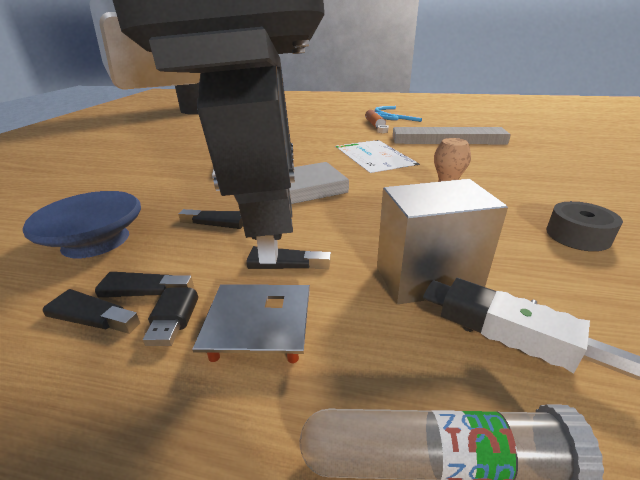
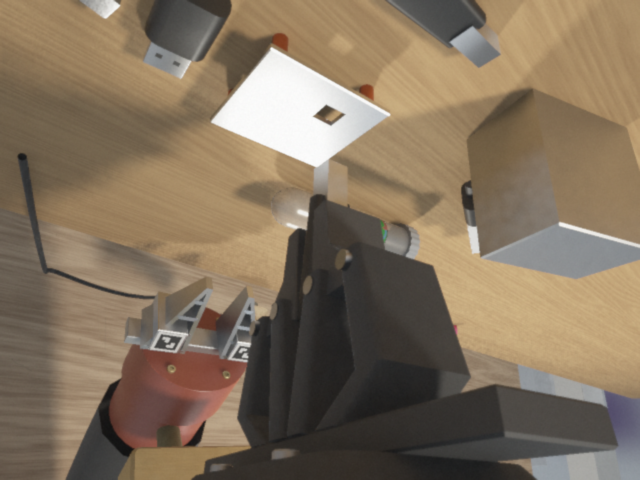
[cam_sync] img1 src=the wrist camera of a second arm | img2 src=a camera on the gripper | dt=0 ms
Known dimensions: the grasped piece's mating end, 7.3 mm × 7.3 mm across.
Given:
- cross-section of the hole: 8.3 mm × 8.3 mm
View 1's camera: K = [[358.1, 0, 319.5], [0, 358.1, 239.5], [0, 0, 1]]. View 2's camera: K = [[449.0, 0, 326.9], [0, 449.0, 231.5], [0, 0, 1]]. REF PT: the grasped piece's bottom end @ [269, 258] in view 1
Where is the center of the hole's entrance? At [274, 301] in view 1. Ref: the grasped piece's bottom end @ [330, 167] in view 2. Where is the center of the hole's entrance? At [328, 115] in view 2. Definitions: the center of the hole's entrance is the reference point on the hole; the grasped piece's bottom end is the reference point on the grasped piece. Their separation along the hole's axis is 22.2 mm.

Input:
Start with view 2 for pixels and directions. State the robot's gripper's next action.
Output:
Move the grasped piece 1.2 mm to the left and 3.4 mm further from the camera. Then push it straight in.
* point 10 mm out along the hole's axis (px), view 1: [272, 285]
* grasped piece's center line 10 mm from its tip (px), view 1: [267, 240]
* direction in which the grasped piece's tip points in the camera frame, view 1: [0.00, 0.84, 0.55]
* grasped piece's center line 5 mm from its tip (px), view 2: [330, 181]
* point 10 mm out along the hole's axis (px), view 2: [327, 140]
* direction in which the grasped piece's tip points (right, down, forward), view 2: [0.02, -0.93, 0.38]
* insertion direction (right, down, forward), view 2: [0.03, -0.91, 0.40]
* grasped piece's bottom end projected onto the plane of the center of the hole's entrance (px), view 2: [332, 109]
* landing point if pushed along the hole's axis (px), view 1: [273, 296]

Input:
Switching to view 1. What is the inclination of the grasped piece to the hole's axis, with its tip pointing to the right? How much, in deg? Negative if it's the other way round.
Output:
-1
